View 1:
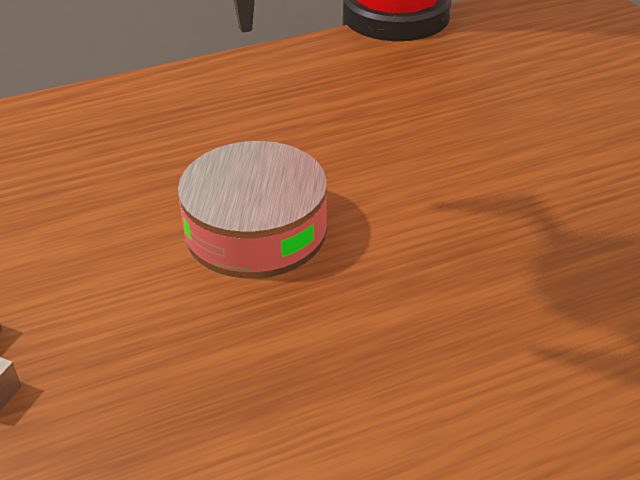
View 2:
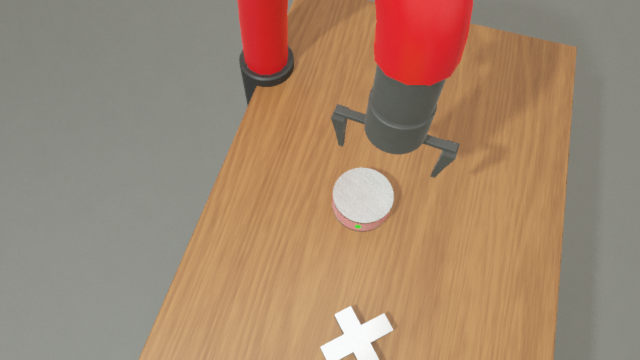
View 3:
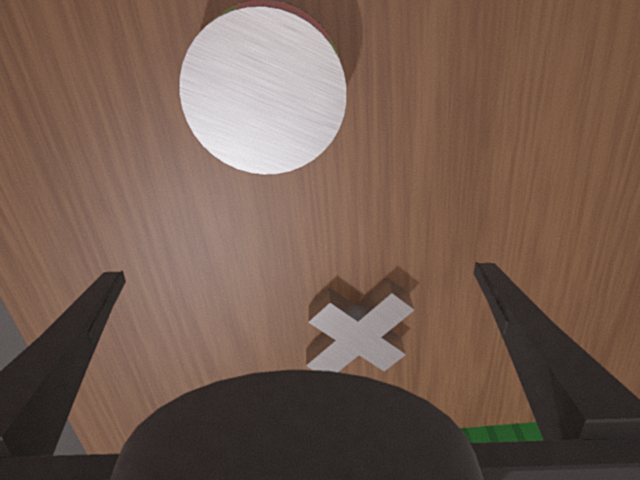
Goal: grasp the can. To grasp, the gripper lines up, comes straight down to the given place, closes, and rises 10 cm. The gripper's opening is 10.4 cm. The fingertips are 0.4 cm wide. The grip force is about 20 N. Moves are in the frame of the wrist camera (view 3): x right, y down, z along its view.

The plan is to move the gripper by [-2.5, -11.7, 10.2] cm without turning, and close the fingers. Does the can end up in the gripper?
No.

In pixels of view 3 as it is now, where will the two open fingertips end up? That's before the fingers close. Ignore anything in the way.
[154, 28] and [361, 25]

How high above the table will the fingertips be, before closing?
2.0 cm
